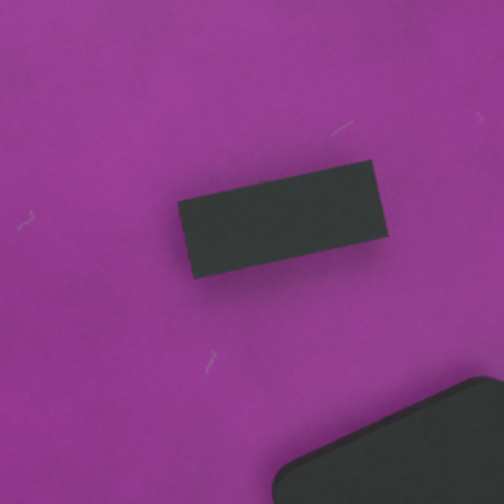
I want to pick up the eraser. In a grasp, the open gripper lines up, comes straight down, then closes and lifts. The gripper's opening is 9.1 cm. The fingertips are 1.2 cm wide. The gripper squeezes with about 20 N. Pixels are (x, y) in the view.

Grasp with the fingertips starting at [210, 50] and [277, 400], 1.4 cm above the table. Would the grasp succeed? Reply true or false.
false
